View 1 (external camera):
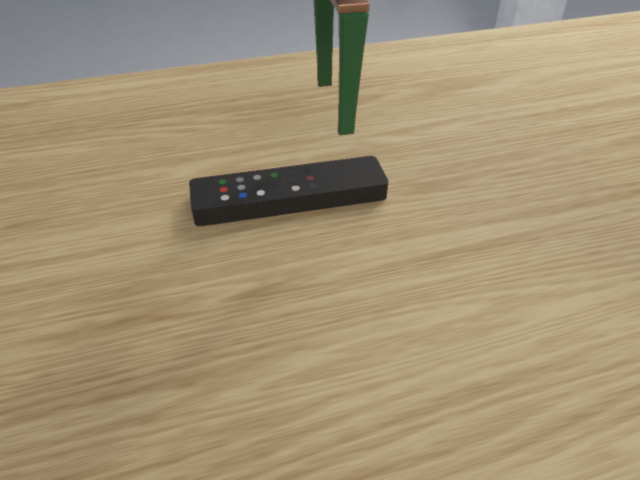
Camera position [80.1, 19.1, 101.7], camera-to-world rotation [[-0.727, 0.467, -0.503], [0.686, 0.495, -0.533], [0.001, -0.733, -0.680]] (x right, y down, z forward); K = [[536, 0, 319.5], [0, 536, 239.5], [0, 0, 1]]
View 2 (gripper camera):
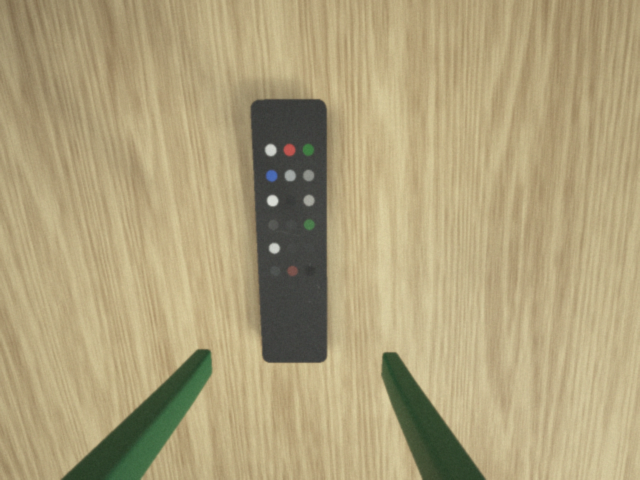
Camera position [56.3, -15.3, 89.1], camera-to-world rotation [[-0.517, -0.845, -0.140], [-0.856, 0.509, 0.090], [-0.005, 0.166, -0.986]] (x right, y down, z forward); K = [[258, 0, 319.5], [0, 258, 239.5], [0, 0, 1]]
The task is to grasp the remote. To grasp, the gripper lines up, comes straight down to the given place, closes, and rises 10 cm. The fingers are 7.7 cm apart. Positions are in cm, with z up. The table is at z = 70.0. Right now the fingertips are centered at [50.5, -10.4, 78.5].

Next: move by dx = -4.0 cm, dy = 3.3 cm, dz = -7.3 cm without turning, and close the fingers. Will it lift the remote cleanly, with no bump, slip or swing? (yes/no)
no

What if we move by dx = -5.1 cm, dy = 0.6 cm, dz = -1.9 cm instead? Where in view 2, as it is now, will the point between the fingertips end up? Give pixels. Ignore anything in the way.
[339, 417]

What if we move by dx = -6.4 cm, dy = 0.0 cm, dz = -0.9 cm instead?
[362, 447]

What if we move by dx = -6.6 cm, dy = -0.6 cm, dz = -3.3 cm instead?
[367, 408]

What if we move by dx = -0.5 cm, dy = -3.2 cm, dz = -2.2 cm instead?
[356, 317]
